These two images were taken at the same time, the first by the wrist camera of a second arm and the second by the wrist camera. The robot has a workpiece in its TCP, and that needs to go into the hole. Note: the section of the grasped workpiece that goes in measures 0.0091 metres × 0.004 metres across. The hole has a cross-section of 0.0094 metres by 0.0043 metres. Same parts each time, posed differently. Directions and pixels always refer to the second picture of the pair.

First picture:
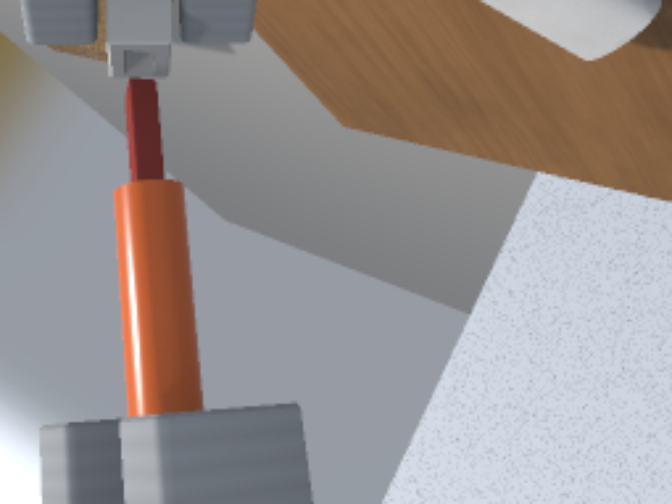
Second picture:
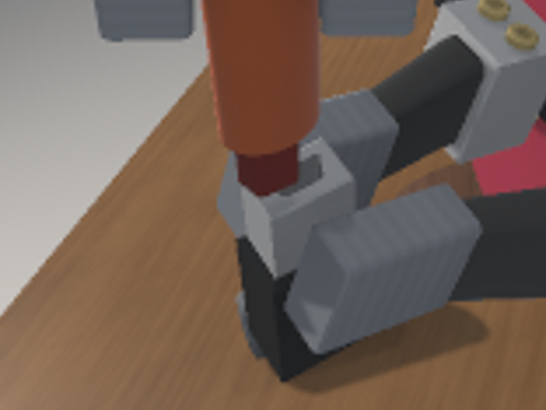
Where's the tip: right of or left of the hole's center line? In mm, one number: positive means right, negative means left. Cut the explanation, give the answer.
-3

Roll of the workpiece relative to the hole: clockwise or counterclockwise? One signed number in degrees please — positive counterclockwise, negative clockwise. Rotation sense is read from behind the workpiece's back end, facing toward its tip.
-4.6

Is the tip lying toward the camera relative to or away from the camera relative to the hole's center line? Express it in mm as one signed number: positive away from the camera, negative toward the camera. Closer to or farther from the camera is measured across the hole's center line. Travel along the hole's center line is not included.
-2
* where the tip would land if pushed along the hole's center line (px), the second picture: (274, 189)

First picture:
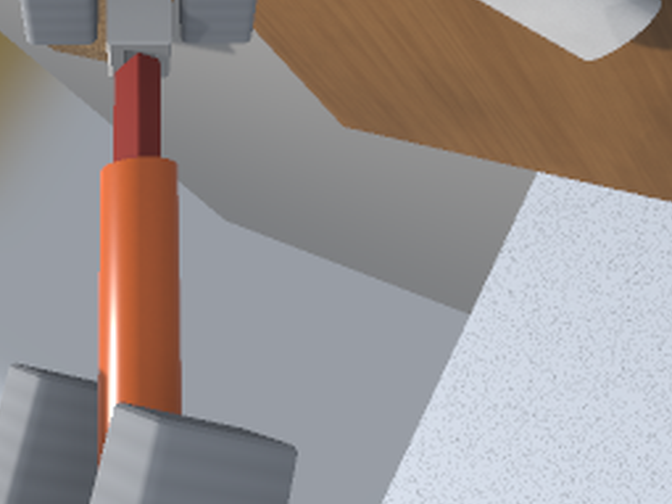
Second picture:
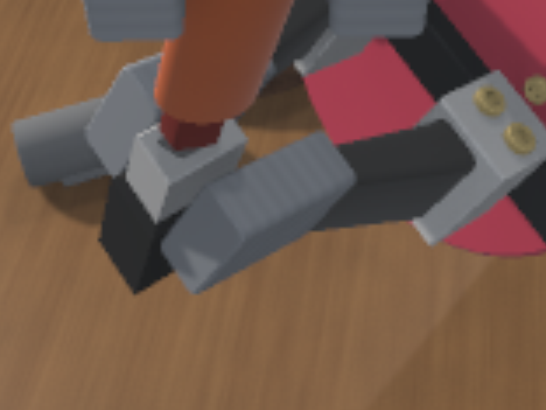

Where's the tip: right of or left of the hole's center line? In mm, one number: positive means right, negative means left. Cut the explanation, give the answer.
0

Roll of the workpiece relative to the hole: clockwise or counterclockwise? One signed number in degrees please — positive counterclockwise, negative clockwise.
-22.5

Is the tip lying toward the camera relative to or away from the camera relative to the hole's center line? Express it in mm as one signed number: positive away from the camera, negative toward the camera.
0
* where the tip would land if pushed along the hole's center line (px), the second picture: (192, 136)

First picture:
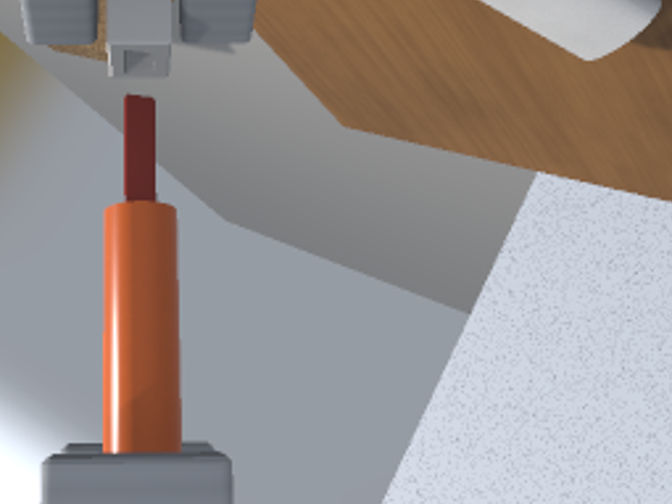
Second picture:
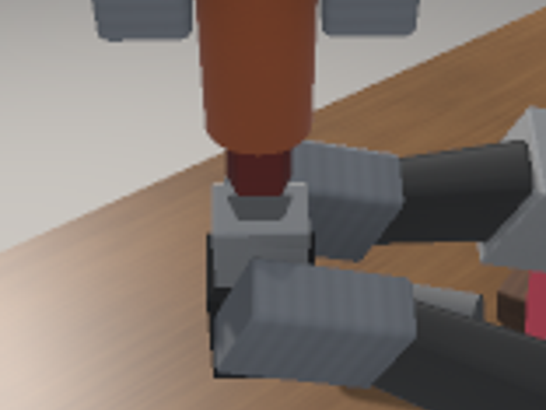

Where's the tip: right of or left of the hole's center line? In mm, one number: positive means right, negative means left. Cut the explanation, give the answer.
0

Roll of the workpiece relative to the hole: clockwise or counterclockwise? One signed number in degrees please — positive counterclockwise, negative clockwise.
0.0

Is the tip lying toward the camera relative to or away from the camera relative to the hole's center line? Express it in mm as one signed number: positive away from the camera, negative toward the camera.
0
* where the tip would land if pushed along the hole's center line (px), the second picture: (260, 207)

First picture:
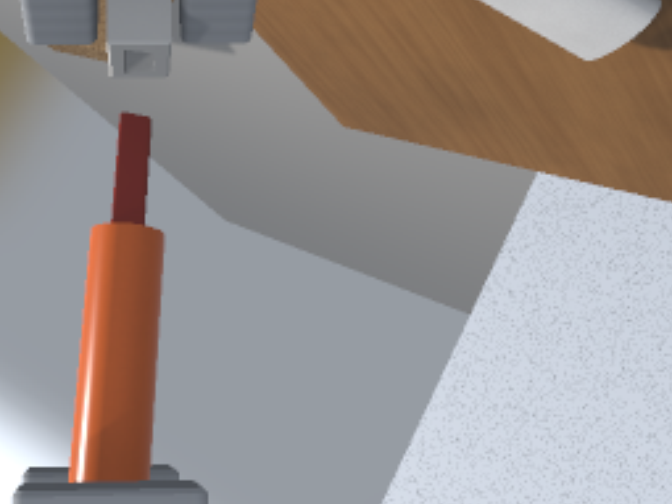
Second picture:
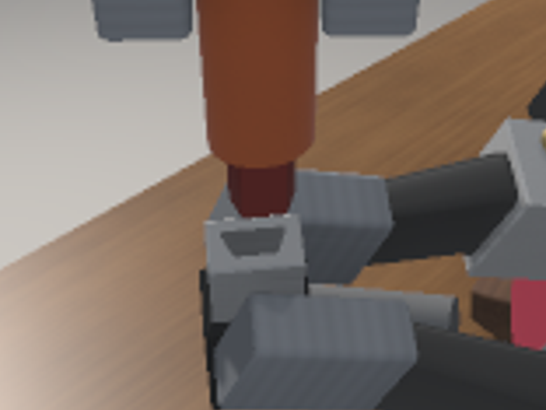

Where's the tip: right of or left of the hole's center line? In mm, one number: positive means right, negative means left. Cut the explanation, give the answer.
1

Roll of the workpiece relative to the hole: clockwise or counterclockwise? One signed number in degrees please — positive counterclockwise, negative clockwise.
0.8

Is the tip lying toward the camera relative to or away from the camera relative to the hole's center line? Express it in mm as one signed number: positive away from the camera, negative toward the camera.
1
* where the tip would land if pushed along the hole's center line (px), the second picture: (263, 238)
